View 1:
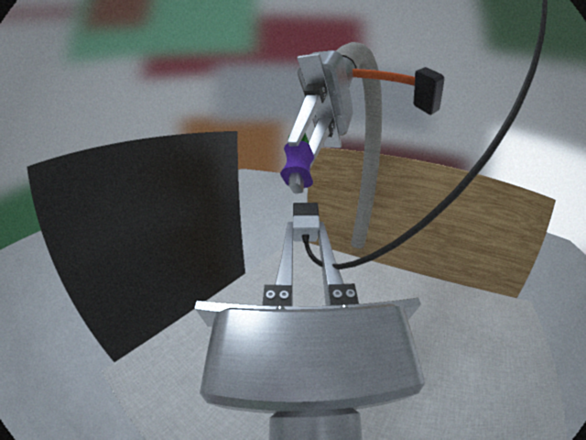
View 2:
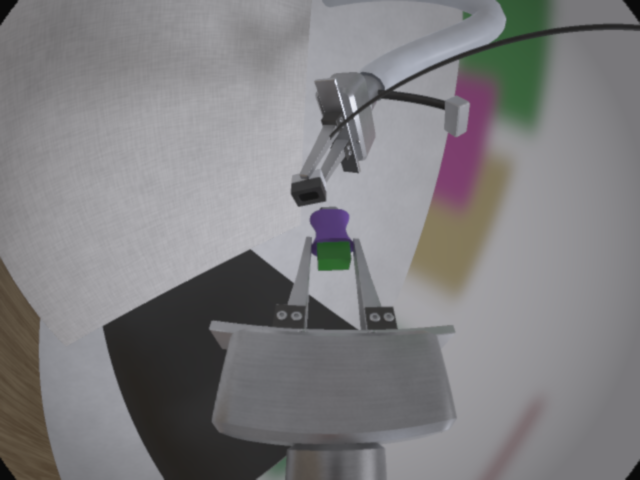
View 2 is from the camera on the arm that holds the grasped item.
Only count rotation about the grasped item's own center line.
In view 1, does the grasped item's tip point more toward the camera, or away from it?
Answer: Toward

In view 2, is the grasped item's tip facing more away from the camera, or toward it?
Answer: Away
